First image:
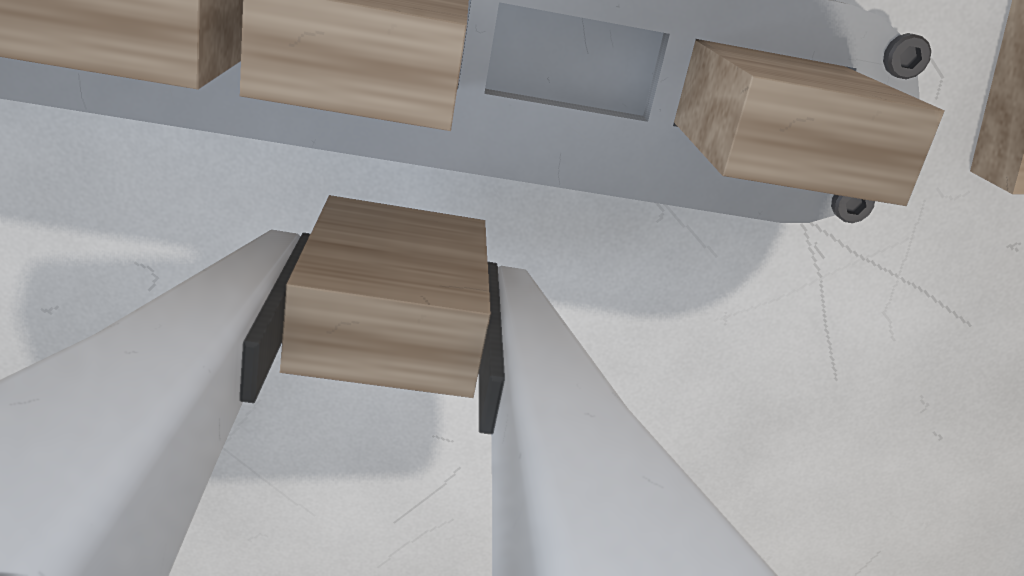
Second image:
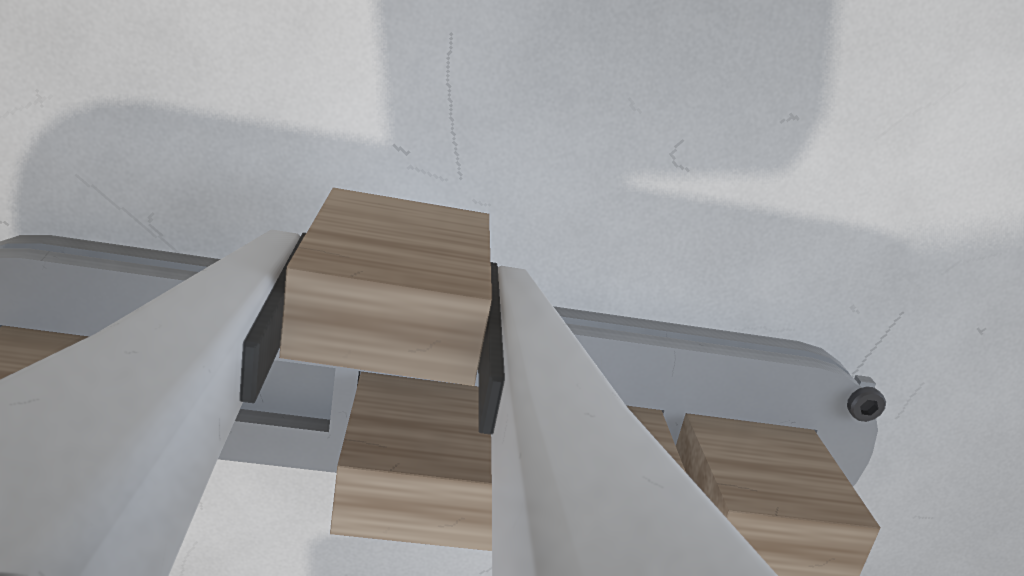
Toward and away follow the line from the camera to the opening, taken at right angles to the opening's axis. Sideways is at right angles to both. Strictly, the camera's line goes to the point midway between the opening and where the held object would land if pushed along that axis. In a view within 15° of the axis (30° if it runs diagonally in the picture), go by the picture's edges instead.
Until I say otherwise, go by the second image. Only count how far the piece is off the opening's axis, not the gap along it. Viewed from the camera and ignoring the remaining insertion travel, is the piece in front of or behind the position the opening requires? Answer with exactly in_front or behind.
in_front
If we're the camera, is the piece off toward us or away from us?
toward us
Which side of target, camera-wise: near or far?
Near.
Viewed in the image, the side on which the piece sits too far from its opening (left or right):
Right
